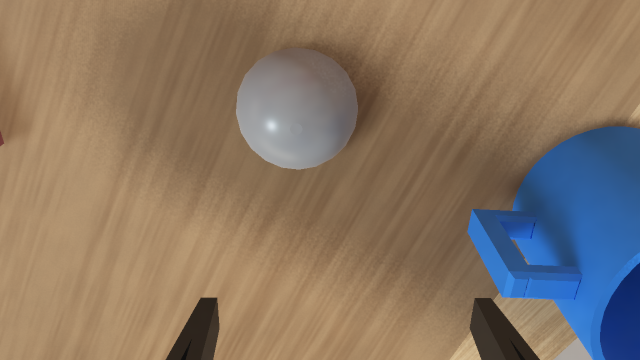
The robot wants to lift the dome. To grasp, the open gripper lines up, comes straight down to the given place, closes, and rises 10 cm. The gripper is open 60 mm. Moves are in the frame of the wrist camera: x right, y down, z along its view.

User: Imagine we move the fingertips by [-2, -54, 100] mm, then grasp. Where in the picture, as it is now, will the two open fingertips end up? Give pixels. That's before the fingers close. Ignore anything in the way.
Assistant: [258, 125] and [400, 126]

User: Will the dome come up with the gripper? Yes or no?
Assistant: No

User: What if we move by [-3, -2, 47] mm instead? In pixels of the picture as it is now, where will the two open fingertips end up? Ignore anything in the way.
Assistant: [234, 271] and [420, 271]

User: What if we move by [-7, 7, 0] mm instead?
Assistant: [190, 343] and [444, 343]

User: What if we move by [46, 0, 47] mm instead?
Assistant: [387, 276] and [571, 277]

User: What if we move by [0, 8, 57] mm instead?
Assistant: [250, 296] and [425, 296]

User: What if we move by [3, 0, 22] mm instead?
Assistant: [245, 293] and [461, 293]

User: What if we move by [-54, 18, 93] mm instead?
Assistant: [128, 302] and [276, 302]

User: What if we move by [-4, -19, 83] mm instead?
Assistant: [247, 211] and [401, 212]

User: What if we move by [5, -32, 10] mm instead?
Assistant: [247, 177] and [482, 179]
